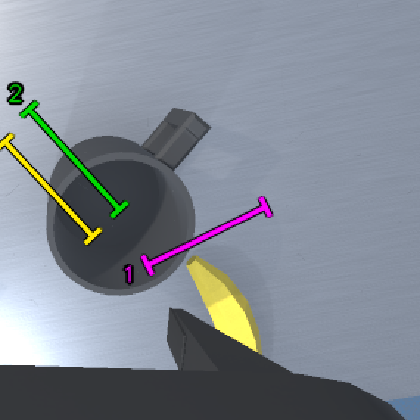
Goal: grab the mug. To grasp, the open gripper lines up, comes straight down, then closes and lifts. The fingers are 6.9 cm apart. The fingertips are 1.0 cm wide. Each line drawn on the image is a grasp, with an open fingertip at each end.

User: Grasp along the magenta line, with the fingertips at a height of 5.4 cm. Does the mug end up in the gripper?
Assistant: No
